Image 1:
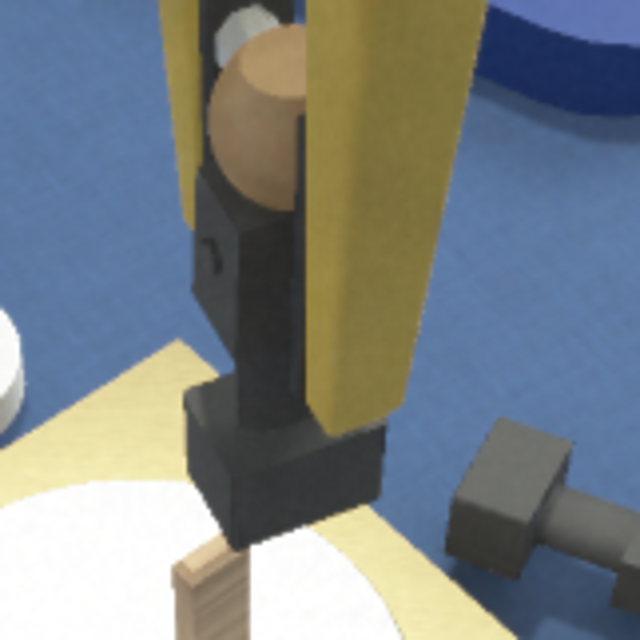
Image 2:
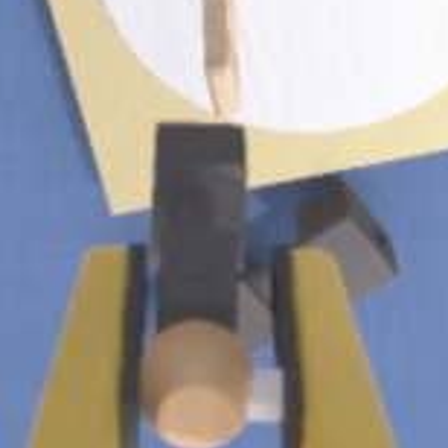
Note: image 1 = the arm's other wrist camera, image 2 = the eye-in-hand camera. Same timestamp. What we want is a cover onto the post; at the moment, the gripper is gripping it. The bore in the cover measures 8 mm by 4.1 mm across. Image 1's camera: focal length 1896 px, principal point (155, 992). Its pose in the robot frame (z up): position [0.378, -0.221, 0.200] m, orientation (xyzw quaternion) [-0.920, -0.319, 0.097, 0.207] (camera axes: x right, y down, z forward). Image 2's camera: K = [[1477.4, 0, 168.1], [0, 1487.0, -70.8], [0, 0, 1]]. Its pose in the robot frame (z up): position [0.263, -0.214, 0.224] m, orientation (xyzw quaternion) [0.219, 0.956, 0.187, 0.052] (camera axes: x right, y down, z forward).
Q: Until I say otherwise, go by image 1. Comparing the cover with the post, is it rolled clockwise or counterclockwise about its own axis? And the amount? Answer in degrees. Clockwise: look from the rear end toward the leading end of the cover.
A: 15.5° clockwise
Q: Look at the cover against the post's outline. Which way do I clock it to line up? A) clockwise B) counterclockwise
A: B
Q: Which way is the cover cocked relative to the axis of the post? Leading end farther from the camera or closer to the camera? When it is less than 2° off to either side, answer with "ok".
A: ok
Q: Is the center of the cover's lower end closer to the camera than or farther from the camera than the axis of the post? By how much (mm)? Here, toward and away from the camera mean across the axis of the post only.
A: 0 mm
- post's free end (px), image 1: (210, 550)
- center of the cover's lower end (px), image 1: (282, 484)
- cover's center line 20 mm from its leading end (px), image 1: (286, 322)
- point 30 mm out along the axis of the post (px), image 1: (202, 317)
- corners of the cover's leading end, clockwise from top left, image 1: (183, 469), (330, 415), (383, 500), (233, 556)
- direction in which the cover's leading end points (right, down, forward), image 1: [0.04, 0.44, 0.90]
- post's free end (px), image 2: (222, 95)
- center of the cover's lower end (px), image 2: (198, 174)
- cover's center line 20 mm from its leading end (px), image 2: (197, 267)
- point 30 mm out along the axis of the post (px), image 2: (226, 224)
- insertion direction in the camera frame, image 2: [0.02, -0.38, 0.92]
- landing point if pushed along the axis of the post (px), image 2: (198, 136)
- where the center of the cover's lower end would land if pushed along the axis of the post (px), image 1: (281, 550)
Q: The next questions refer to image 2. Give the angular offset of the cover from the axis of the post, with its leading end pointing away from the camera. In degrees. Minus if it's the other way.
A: -0.1
